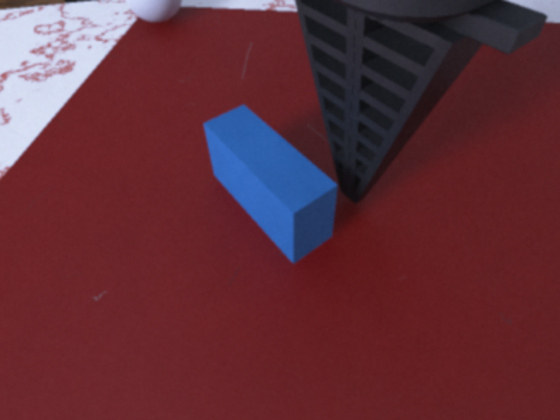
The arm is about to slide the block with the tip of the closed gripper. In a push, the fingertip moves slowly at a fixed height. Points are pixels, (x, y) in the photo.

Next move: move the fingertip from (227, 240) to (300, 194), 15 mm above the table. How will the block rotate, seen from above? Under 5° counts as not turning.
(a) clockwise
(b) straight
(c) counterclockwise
c
